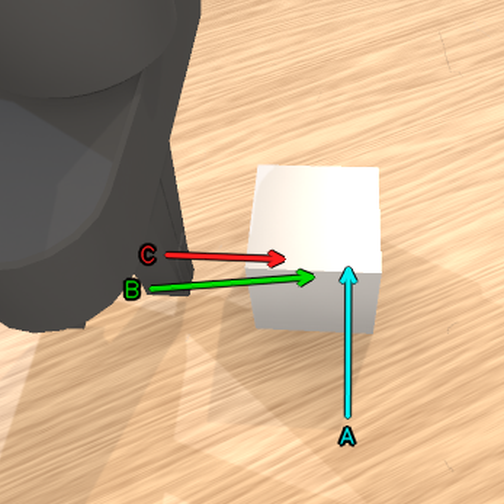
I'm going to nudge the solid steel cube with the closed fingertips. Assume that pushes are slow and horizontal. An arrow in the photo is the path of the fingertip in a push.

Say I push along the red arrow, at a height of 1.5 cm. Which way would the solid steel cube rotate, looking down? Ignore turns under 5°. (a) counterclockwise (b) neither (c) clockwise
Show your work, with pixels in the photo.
The push goes from (167, 254) to (282, 259).
In the photo, it goes mostly right.
The center of mass is at (315, 249). Projected to the push's height, it's at (315, 260).
The push's line passes through the center of mass.
Pushing right, through the center of mass, slides it with almost no turn.
Answer: b
